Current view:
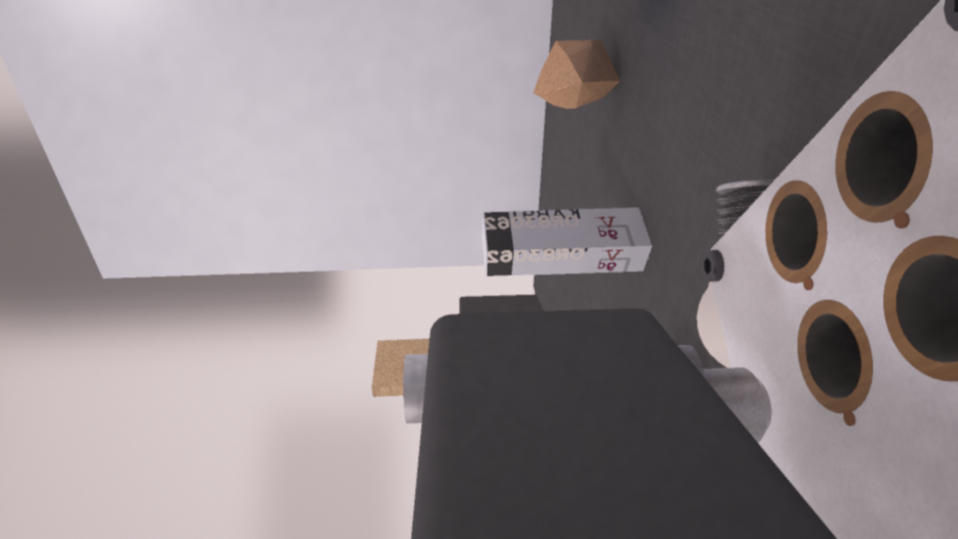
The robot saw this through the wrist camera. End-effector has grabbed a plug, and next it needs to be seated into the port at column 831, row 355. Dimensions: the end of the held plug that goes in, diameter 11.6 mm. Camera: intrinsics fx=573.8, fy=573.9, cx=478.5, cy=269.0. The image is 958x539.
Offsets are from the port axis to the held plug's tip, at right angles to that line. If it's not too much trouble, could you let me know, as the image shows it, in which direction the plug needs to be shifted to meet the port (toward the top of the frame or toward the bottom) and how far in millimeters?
Toward the top of the frame, 7 mm
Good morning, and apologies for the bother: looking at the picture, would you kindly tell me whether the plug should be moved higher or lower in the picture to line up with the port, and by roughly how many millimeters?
Higher, by 7 mm
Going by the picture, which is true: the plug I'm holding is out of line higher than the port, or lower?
lower
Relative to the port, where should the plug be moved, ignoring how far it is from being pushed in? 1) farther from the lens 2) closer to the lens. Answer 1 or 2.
2
